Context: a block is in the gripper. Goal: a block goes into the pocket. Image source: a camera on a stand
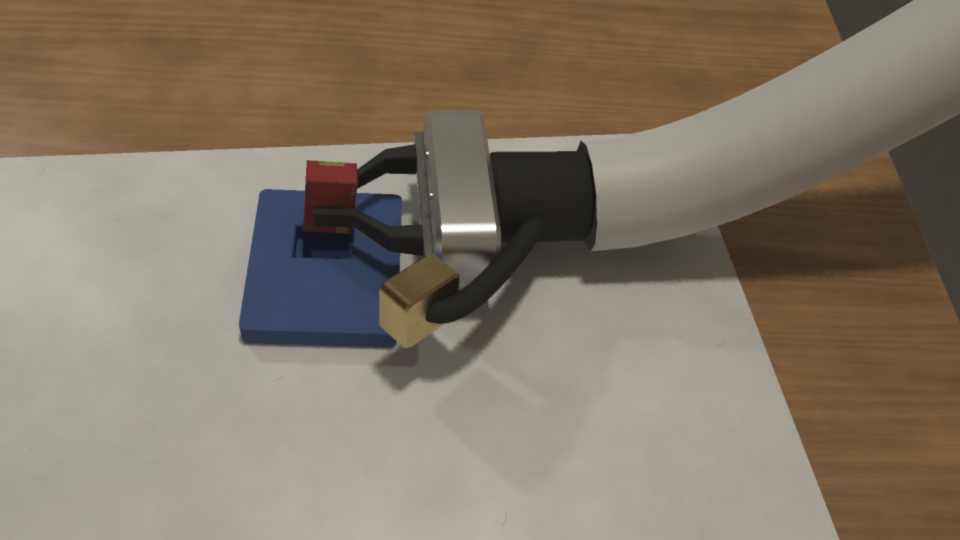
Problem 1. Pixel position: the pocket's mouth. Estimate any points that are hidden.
x=323, y=241

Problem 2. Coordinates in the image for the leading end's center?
x=327, y=222

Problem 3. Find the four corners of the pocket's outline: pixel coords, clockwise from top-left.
x=296, y=225, x=353, y=227, x=351, y=258, x=292, y=256

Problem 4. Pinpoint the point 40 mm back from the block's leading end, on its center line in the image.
x=331, y=174

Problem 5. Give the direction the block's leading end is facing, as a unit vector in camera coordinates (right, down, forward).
[-0.17, 0.68, 0.71]

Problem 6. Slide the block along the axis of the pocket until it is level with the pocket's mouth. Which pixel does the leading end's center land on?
x=328, y=231

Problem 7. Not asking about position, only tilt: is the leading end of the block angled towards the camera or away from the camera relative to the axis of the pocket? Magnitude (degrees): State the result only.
Towards, 5 deg

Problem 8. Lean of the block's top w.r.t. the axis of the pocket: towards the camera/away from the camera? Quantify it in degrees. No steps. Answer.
Away, 5 deg

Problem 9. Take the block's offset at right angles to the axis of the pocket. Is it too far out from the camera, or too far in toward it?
Too far out from the camera, 7.7 mm.

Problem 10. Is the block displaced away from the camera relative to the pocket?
Yes

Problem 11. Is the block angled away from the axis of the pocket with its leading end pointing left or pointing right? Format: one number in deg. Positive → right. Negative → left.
-6

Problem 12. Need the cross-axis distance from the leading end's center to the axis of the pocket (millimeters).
8.4 mm
